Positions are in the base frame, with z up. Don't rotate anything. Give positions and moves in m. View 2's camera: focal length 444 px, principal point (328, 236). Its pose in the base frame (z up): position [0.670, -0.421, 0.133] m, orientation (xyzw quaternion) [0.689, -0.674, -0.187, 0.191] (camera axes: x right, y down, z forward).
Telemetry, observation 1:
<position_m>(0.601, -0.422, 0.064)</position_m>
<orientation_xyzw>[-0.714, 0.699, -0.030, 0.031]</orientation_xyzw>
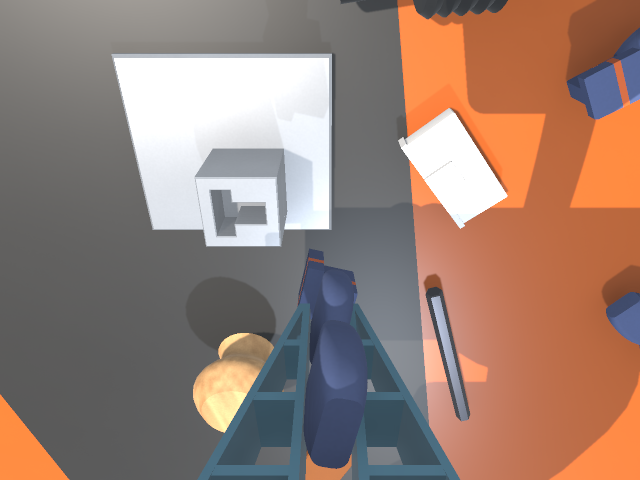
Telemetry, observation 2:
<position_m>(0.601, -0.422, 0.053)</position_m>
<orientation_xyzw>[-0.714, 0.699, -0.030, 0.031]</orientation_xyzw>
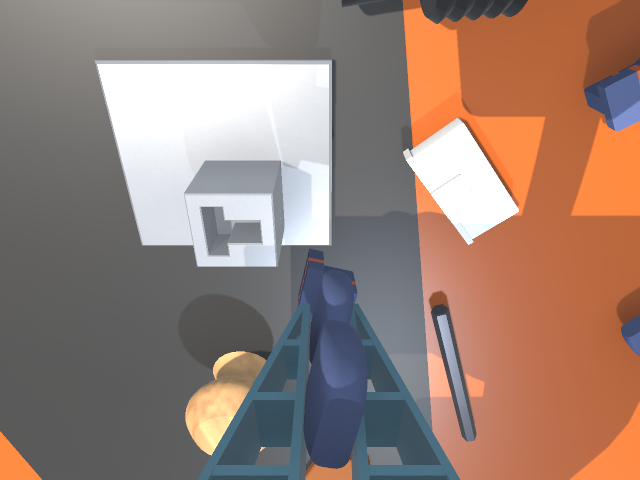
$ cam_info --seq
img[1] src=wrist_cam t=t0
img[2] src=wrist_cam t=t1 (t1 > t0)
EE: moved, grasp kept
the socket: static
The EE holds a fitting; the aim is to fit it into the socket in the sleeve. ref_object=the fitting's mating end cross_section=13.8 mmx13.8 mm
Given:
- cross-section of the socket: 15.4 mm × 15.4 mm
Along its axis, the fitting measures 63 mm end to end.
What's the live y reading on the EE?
-0.422 m
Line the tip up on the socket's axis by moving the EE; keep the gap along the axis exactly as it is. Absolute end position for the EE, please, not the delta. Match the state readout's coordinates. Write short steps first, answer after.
Now at (0.601, -0.422, 0.053)
Move by (0.012, 0.026, 0.000)
x: 0.601 + 0.012 = 0.613
y: -0.422 + 0.026 = -0.396
z: 0.053 + 0.000 = 0.053
Answer: (0.613, -0.396, 0.053)
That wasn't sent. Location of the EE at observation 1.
(0.601, -0.422, 0.064)
